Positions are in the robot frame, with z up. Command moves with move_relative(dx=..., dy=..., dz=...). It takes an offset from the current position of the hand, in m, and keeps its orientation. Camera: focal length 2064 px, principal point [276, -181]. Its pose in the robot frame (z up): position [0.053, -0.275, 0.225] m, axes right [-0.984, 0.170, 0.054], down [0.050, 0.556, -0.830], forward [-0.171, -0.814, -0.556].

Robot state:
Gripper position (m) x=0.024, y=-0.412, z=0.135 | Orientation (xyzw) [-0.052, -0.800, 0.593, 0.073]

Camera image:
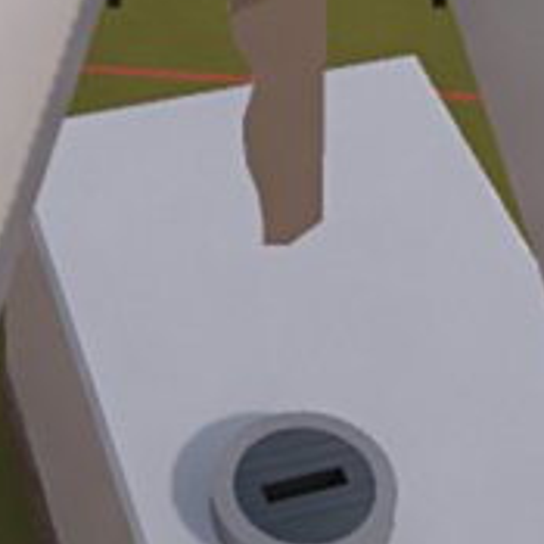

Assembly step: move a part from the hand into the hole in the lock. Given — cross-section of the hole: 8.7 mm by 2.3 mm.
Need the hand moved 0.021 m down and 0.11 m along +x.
move_relative(dx=0.110, dy=0.000, dz=-0.021)
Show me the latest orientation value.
[-0.052, -0.800, 0.593, 0.073]
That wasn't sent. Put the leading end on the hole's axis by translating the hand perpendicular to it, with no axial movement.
move_relative(dx=-0.004, dy=0.003, dz=0.000)
